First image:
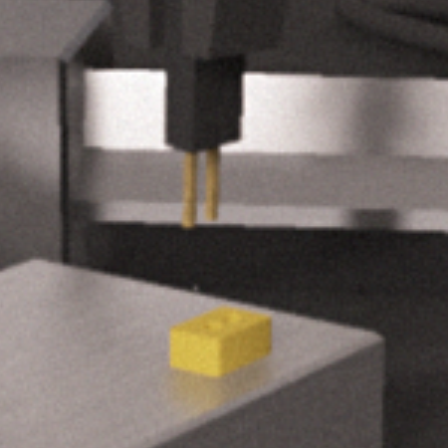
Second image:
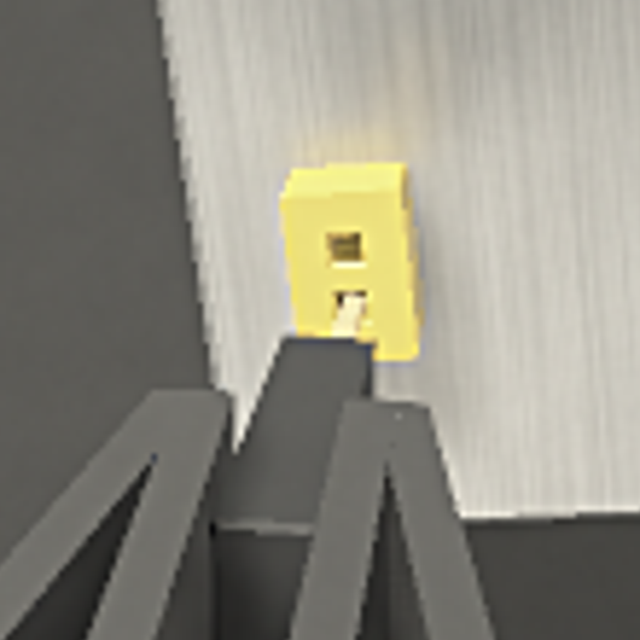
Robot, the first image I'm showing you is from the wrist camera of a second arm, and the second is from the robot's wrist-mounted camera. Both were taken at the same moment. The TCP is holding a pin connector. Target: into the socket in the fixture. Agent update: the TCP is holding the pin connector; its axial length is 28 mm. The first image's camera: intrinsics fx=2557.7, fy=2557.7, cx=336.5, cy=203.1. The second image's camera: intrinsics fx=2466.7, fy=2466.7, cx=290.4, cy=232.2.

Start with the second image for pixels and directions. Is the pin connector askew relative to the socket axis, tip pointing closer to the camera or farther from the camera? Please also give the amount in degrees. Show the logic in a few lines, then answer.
If it were straight, the pin connector would be seen about 25° from end-on
It's seen about 26° from end-on
Its tail end leans 26 - 25 = 1° farther from the camera, so its tip points closer to the camera
Answer: closer, 1°

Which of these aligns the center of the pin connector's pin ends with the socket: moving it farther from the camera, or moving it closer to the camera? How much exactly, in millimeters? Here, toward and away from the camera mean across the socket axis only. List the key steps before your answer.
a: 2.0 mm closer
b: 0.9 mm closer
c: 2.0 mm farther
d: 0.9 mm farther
The second image: tip at [354, 335], socket at [349, 278]
The first image: tip at [200, 222], socket at [220, 322]
Let g be the gap along the axis, d the offset away from the second image's camera, and s the offset to the right in the second image
s ≈ 1.0 mm
In the second image it looks 2.8 mm out along the axis: 0.4 g + 0.92 d - 0.01 s = 2.8
In the first image it looks 10.9 mm out along the axis: 0.95 g + 0.17 d + 0.25 s = 10.9
Solving: g = 11.6 mm, d = -2.0 mm
Answer: c

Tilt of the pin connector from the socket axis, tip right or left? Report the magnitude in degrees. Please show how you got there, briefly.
Tip at [354, 335]
20 mm back along its center line: [293, 520]
If it were straight, that would be at [309, 519]
The difference has a component of 15.7 px left
At about 22.62 px/mm, that's 15.7 / 22.62 = 0.7 mm
Its tail end leans asin(0.7 / 20) = 2° that way, so its tip points right
Answer: right, 2°

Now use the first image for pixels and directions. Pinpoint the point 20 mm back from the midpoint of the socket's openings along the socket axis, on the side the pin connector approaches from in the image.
[220, 146]

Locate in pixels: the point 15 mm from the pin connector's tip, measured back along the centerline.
[204, 88]

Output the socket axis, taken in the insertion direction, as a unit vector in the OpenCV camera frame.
[-0.01, 0.96, 0.26]

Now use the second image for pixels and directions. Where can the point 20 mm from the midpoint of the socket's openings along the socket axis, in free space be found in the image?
[307, 436]

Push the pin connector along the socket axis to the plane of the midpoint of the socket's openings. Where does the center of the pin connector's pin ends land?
[375, 251]

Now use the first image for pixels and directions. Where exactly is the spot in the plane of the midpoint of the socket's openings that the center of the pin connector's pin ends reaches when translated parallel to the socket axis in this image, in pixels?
[200, 323]

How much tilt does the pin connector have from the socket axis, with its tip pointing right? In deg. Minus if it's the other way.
-2
